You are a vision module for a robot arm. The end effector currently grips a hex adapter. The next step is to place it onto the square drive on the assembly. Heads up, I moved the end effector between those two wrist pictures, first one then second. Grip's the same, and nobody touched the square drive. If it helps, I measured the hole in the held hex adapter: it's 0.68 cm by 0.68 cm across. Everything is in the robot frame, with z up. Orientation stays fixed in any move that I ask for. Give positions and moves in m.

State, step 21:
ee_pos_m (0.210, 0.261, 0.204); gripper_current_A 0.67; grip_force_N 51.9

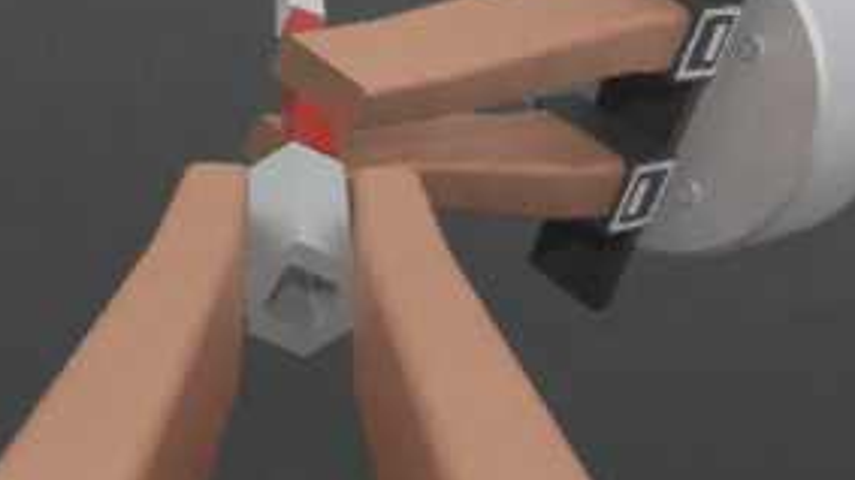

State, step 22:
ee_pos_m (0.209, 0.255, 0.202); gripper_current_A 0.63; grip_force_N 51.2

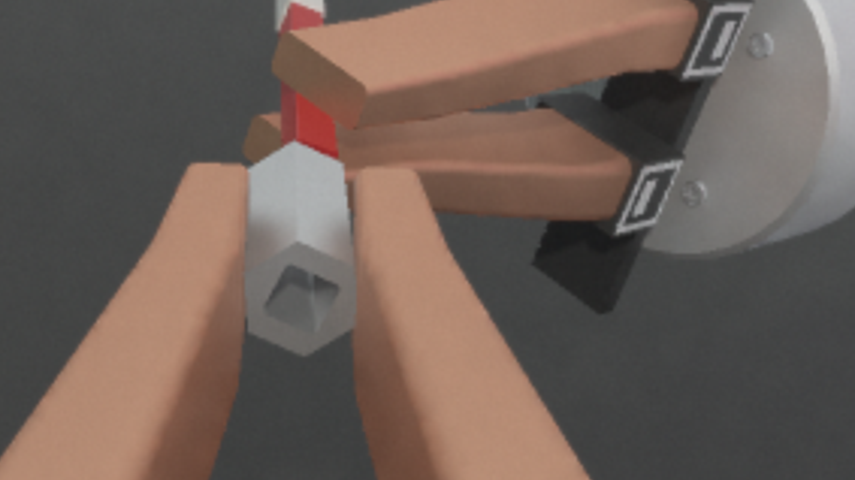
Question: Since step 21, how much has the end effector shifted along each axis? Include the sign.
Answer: (-0.001, -0.006, -0.002)
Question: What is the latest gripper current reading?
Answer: 0.63 A
